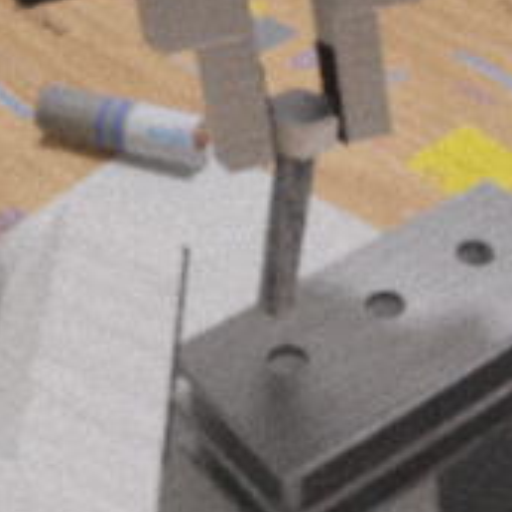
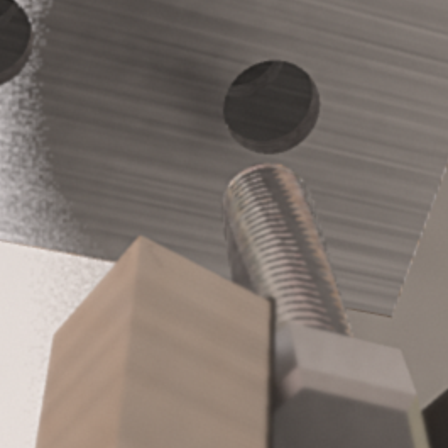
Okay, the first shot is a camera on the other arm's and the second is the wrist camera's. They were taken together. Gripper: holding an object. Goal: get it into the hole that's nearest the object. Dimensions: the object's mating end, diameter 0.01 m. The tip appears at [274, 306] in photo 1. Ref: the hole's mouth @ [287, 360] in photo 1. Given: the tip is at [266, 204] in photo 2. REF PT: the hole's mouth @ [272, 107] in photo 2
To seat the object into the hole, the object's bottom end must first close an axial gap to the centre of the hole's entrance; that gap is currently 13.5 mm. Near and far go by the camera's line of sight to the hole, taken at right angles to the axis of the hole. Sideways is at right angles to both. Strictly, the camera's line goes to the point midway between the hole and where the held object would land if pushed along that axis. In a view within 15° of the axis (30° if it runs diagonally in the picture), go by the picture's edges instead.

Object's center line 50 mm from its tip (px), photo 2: [311, 410]
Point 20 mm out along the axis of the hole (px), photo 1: [285, 305]
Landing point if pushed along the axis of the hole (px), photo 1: [276, 343]
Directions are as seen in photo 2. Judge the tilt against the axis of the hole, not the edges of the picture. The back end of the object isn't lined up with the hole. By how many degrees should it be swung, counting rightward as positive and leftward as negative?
+4°
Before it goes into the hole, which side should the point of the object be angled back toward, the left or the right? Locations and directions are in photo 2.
It should be angled back toward the left.
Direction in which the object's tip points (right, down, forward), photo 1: [-0.13, 0.73, 0.67]
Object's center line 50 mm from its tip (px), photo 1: [296, 146]
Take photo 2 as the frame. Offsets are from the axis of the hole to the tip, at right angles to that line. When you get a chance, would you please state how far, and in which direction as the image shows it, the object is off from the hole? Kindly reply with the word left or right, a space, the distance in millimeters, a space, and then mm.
left 6 mm
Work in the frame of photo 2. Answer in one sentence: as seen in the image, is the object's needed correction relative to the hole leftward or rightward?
Its needed correction is rightward.
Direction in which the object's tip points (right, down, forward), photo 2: [-0.10, -0.40, 0.91]
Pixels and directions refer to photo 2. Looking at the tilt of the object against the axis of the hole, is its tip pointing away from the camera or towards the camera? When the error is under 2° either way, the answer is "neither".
Away
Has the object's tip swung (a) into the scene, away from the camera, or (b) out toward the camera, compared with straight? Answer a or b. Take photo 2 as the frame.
a
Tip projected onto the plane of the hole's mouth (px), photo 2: [244, 158]
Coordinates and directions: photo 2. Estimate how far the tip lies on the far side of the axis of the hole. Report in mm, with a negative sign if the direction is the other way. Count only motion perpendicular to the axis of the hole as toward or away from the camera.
4
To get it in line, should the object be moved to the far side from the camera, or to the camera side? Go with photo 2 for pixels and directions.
To the camera side, 4 mm.
